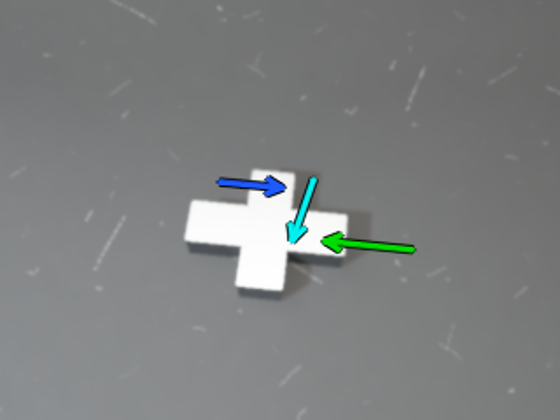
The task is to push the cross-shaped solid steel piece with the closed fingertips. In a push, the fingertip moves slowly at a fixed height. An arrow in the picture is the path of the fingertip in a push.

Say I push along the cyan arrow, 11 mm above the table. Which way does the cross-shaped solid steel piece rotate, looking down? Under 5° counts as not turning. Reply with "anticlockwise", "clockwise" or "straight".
clockwise
